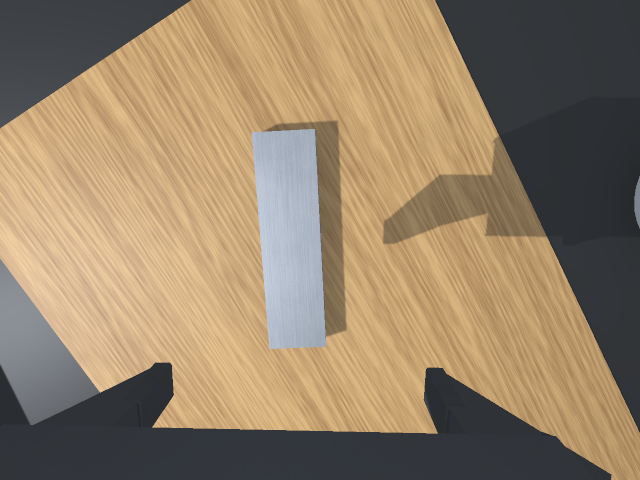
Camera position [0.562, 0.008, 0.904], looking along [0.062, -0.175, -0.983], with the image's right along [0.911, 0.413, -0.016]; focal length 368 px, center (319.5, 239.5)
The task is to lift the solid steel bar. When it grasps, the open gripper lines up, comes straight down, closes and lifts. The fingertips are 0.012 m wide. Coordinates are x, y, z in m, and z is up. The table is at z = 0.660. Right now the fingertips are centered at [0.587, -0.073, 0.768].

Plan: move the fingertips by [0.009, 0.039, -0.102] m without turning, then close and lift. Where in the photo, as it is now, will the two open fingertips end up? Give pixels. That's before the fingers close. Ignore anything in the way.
[268, 250] and [422, 252]

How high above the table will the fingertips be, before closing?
0.006 m

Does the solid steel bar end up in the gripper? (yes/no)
no
